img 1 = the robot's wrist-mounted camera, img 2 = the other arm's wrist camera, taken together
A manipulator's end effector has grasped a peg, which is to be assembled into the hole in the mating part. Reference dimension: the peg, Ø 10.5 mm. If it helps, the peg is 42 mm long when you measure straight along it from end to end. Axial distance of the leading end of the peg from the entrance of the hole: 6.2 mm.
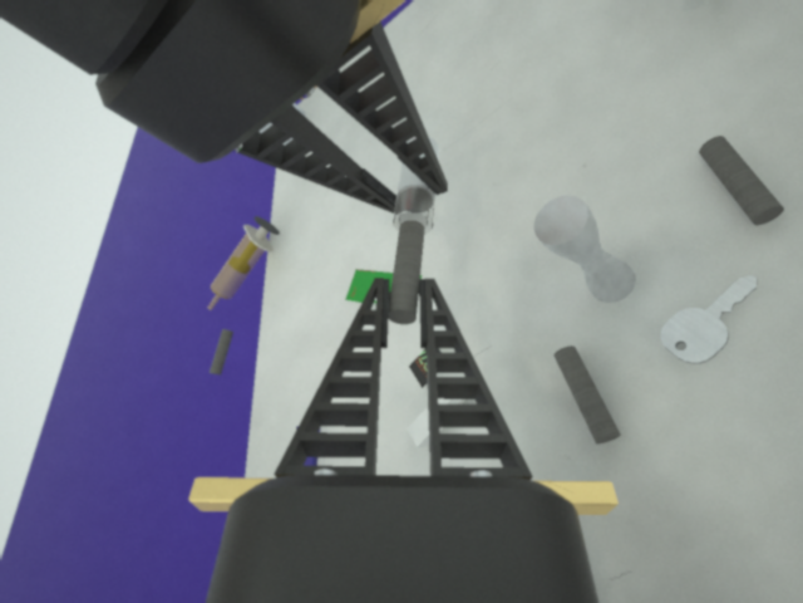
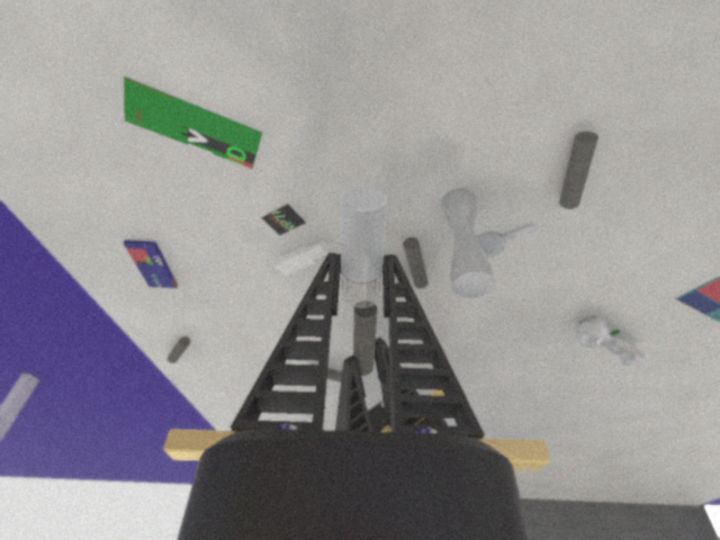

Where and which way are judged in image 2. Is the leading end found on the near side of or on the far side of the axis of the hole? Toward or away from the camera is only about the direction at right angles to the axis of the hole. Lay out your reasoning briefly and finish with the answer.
Image 2: leading end at [365, 308], hole at [361, 294]
Image 1: leading end at [412, 229], hole at [413, 223]
Let g be the gap along the axis, d the offset away from image 2's camera, and s the offset to the right in image 2
s ≈ 2.3 mm
In image 2 it looks 6.4 mm out along the axis: 0.73 g - 0.68 d + 0.01 s = 6.4
In image 1 it looks 2.2 mm out along the axis: 0.74 g + 0.5 d - 0.44 s = 2.2
Solving: g = 6.2 mm, d = -2.7 mm
So: near side

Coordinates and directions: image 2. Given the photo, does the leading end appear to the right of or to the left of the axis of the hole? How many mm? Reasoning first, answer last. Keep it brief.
Leading end at [365, 308], hole at [361, 294]
Gap along the axis ≈ 6.2 mm
Pushed straight in, it lands at [366, 298]
Its miss has a component of 5.2 px right
Scale that way ≈ 2.31 px/mm
Offset = 5.2 / 2.31 = 2.3 mm
So: right, 2.3 mm
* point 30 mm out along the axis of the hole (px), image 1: [406, 282]
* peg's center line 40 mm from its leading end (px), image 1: [402, 313]
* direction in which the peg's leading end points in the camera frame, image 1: [0.10, -0.84, 0.53]
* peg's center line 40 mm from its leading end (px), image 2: [363, 364]
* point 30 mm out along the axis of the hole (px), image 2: [359, 339]
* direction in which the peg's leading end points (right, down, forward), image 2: [0.02, -0.77, -0.64]
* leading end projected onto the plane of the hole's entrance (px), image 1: [413, 217]
